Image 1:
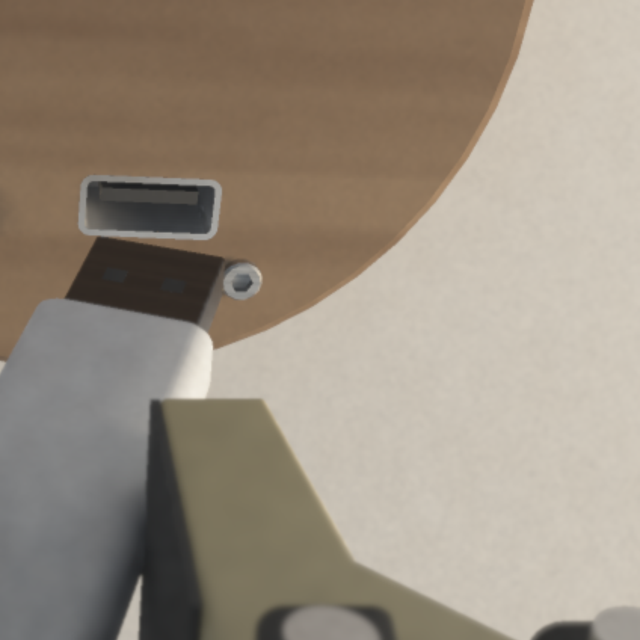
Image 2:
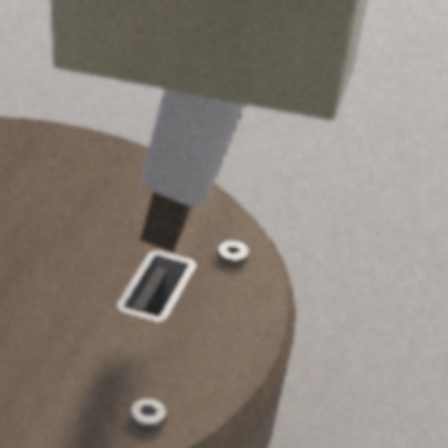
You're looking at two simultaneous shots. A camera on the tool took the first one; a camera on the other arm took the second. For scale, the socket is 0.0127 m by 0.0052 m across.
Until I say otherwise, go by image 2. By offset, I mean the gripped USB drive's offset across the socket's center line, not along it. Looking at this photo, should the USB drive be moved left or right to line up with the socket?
It should be moved left.
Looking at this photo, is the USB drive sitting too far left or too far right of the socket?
It's sitting too far right.
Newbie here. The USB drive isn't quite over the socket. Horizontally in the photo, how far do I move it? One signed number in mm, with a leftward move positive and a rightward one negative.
+0.9 mm
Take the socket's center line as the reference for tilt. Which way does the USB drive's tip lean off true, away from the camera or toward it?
Away
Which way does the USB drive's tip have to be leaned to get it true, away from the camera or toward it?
Toward
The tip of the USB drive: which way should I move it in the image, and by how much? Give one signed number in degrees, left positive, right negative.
-6.7°
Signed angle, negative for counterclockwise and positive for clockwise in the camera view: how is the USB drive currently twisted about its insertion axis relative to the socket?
-2.5°
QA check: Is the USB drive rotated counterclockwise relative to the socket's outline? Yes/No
Yes
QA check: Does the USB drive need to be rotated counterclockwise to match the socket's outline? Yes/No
No
